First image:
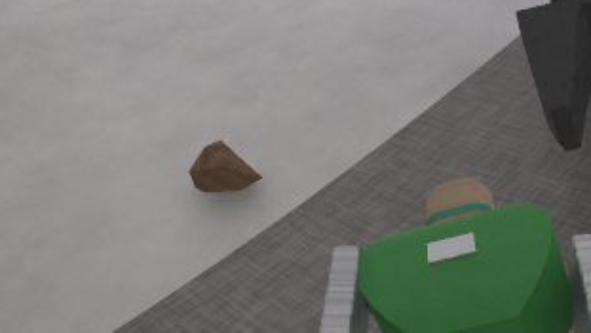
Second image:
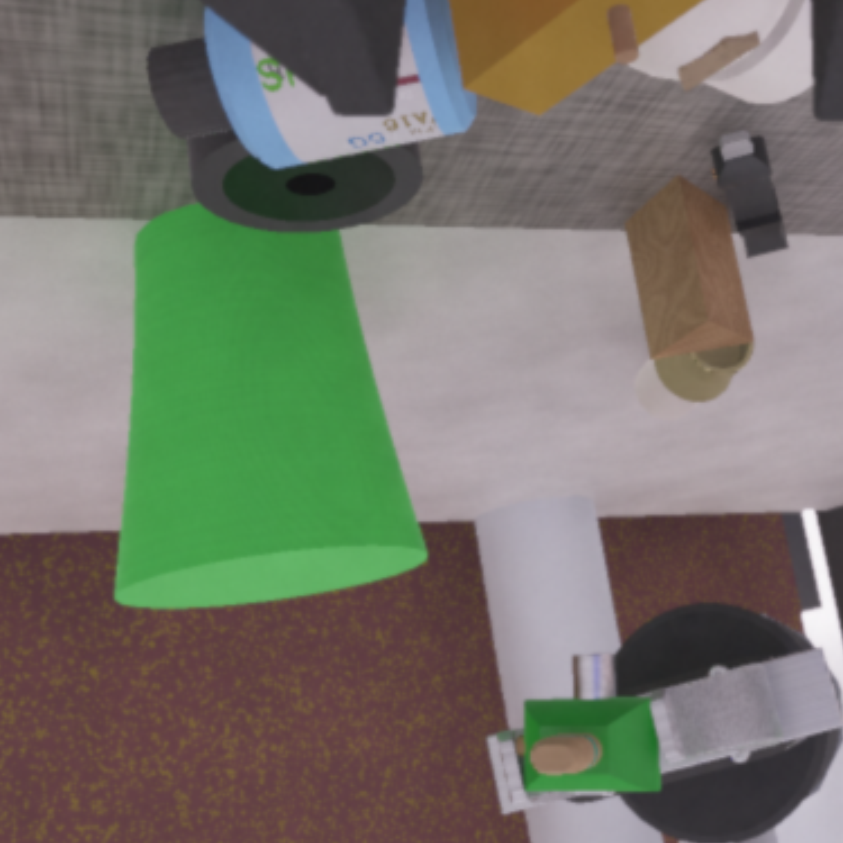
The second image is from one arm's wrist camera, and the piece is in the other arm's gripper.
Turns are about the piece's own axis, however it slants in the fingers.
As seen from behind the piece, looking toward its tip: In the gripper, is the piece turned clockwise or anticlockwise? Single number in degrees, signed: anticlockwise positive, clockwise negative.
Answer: 13
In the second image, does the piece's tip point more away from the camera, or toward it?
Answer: toward
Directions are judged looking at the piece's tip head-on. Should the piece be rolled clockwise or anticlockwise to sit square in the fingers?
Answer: anticlockwise
